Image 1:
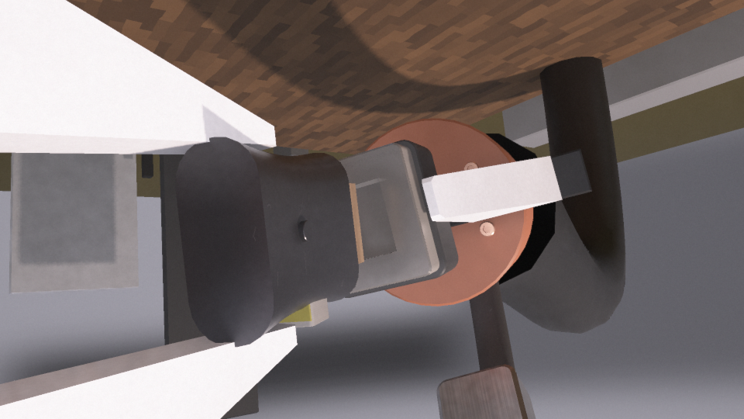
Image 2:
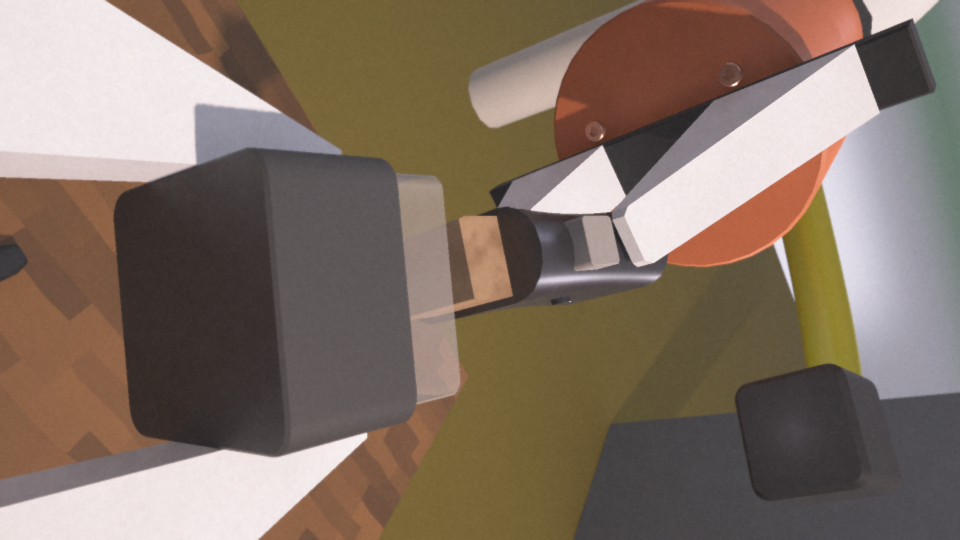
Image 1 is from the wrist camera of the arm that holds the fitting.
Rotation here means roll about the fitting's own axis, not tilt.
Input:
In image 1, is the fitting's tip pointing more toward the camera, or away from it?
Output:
Away
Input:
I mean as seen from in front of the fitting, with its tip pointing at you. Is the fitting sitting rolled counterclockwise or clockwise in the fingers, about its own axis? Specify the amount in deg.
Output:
0°
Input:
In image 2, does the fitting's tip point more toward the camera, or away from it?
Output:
Toward
